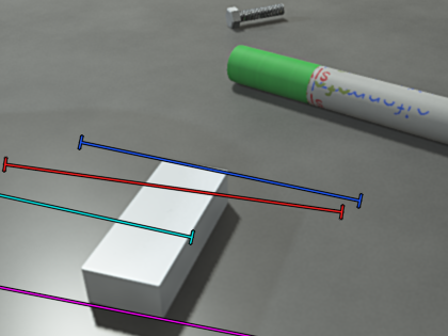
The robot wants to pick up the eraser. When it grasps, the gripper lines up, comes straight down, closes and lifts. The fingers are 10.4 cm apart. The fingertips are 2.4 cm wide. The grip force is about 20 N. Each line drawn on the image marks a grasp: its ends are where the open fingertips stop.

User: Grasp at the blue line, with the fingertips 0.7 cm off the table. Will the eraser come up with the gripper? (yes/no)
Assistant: yes
